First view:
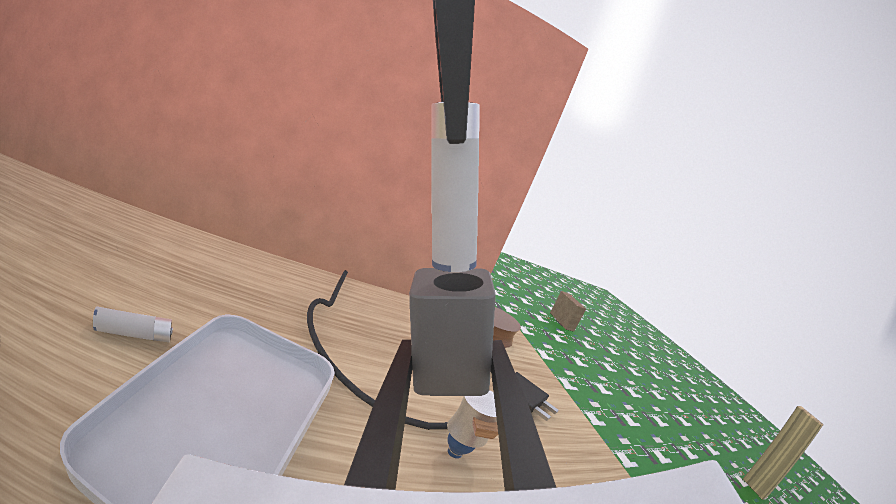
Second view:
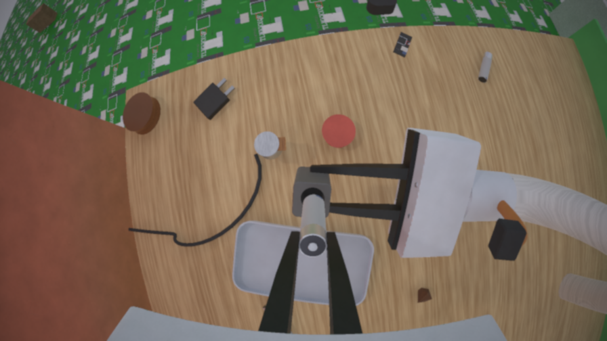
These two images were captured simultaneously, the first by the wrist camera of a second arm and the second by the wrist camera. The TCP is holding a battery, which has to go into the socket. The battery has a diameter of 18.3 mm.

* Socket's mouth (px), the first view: (458, 281)
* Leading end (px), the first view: (454, 265)
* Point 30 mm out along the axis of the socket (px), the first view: (459, 211)
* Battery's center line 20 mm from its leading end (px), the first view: (454, 217)
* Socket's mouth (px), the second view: (312, 198)
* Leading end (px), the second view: (313, 204)
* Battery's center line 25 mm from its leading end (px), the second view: (313, 217)
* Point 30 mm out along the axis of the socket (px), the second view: (312, 213)
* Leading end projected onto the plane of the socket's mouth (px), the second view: (313, 200)
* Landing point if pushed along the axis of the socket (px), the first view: (454, 282)

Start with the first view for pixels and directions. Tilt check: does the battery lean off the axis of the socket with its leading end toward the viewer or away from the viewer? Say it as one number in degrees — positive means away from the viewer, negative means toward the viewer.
0

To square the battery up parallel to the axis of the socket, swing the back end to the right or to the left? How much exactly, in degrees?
0°

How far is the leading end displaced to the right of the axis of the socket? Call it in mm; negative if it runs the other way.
-2

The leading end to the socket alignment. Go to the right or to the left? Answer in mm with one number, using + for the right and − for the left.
2

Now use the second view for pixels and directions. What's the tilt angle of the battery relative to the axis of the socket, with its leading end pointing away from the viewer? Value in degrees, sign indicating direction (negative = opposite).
0
